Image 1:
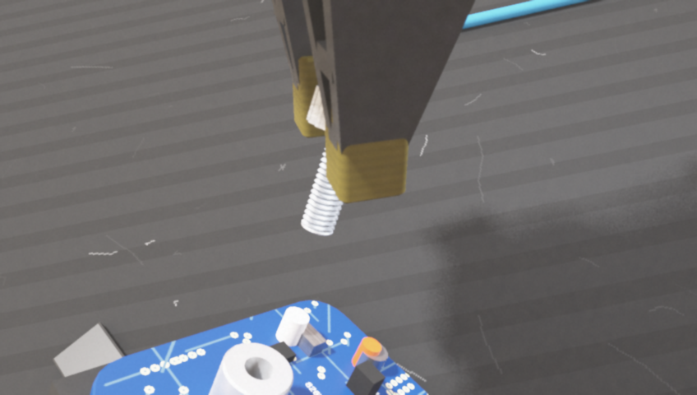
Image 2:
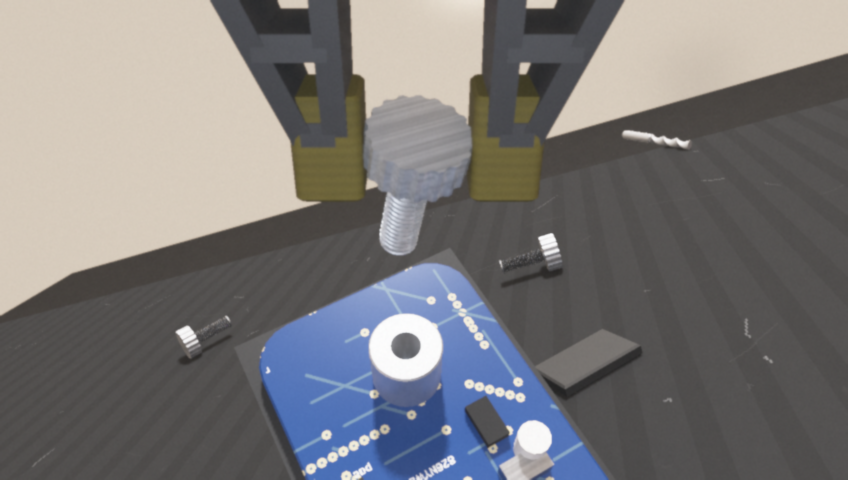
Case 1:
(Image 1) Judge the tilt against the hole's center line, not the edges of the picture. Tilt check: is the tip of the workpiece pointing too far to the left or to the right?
right

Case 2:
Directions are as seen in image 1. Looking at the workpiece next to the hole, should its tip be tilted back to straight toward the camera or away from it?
Its tip should be tilted back away from the camera.

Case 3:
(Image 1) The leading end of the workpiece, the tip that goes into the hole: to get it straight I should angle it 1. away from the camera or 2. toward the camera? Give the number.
1

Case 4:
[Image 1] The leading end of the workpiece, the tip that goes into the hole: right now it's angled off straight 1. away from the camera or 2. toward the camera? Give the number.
2

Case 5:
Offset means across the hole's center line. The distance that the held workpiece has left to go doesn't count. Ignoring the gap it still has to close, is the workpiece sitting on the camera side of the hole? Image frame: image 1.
Yes

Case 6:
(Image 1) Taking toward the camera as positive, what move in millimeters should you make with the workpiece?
-1 mm
